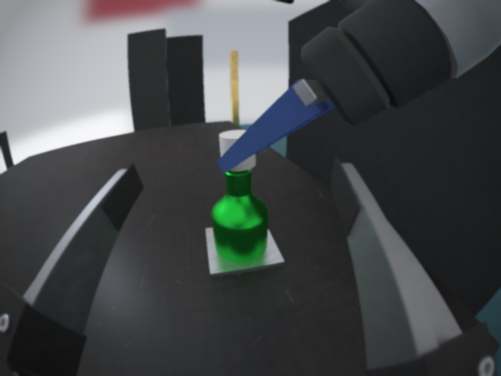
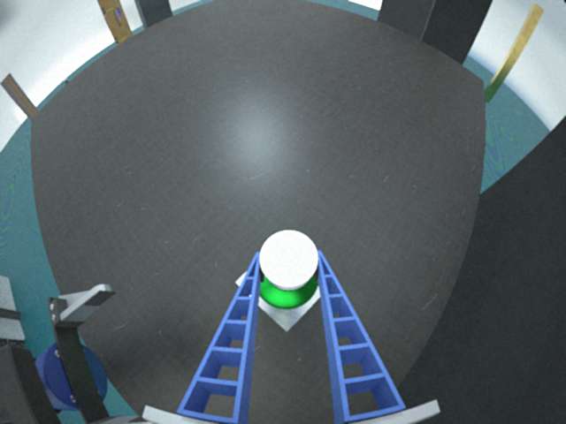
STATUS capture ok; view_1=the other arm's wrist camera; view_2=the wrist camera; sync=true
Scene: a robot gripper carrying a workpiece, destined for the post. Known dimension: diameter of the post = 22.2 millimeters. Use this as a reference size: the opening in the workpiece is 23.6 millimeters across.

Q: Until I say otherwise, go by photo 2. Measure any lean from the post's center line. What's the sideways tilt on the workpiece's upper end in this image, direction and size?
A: Left, 2°
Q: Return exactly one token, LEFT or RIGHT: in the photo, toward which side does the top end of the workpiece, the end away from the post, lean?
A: LEFT
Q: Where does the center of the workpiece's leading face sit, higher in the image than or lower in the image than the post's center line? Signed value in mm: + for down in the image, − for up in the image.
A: 0.2
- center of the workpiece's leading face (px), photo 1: (238, 164)
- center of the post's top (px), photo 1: (238, 170)
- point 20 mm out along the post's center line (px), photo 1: (237, 147)
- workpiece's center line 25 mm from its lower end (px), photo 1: (237, 135)
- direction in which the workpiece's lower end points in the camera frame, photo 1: [0.02, 0.88, 0.47]
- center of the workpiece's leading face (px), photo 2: (288, 266)
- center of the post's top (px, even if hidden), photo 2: (288, 267)
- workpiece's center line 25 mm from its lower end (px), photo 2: (288, 258)
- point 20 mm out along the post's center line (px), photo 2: (289, 261)
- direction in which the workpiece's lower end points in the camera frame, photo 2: [0.05, 0.38, 0.92]
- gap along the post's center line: 5.2 mm
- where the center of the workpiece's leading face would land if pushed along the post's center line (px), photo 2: (288, 268)
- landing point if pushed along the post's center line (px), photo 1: (238, 170)
